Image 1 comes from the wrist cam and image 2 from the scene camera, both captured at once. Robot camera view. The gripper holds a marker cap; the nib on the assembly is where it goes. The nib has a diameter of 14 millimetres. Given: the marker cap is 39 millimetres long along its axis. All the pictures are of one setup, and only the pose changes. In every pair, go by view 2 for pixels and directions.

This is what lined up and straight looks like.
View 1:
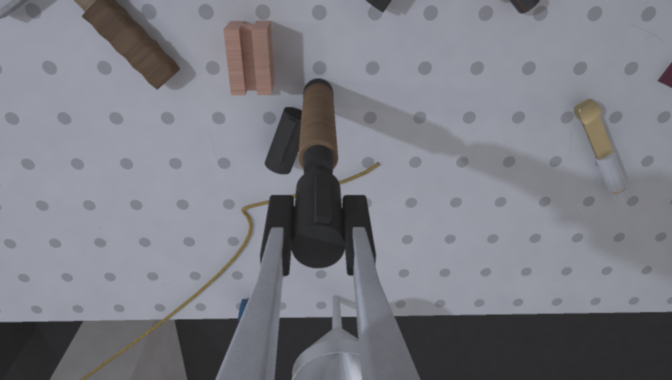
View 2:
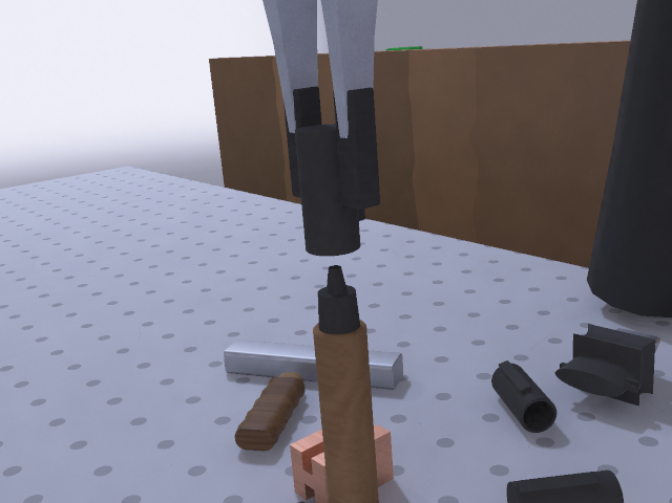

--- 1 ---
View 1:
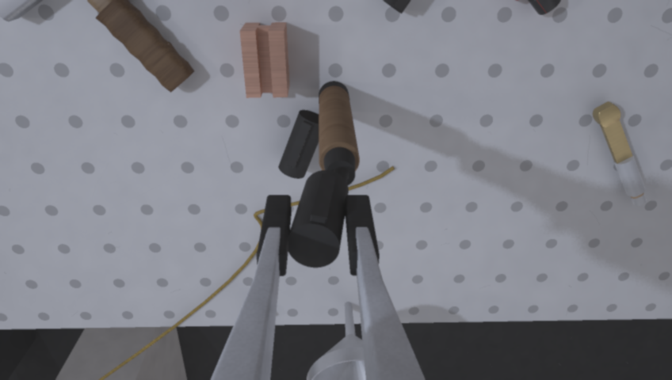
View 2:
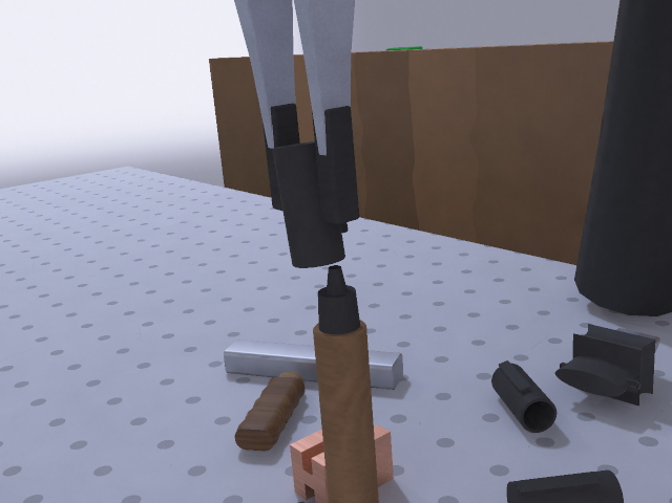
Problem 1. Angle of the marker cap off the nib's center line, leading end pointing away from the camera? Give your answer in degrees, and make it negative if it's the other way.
-6.0
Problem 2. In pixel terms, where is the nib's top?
[334, 267]

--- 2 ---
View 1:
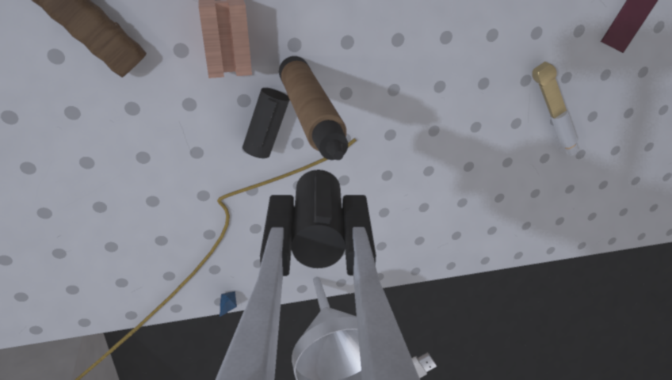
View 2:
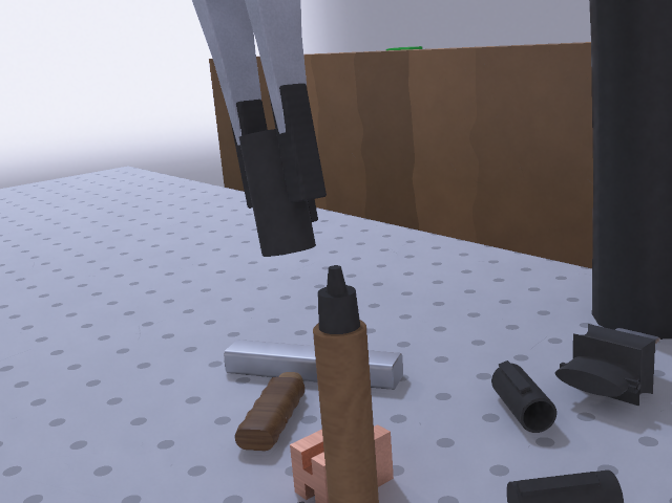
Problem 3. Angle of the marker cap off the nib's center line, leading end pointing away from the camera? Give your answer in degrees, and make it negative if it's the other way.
-10.5
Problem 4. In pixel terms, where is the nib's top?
[334, 267]

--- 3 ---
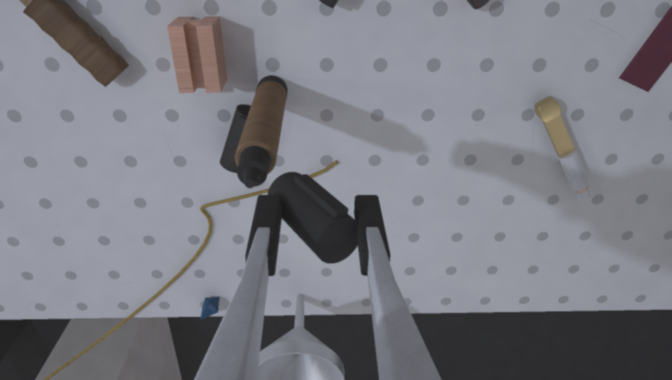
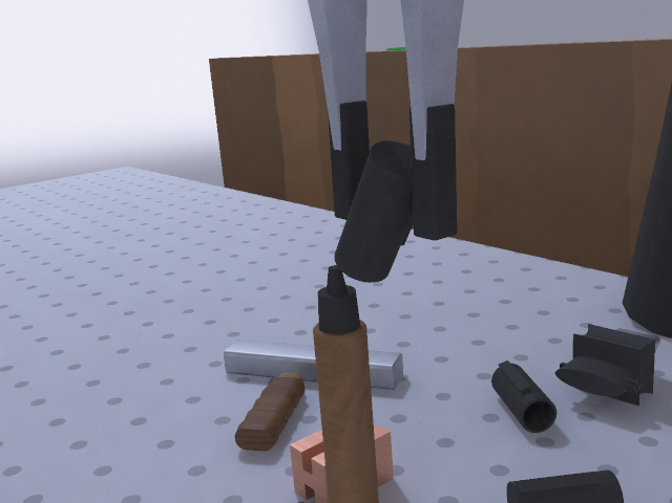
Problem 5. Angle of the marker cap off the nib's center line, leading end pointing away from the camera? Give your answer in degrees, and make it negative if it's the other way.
23.1
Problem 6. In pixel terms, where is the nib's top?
[334, 267]
